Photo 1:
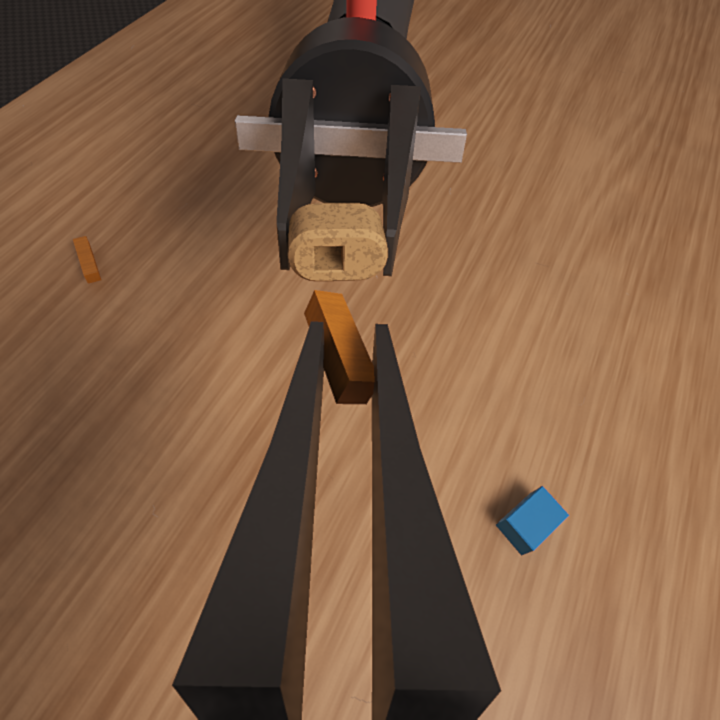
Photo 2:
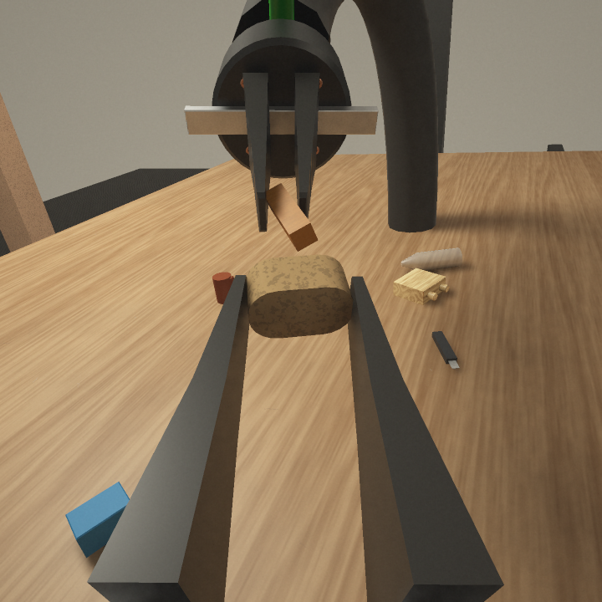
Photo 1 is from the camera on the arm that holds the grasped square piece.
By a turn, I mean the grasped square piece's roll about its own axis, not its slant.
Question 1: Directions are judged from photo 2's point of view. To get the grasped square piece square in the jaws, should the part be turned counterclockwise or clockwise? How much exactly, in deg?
Clockwise, 22°

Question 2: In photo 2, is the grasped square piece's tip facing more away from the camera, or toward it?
Toward
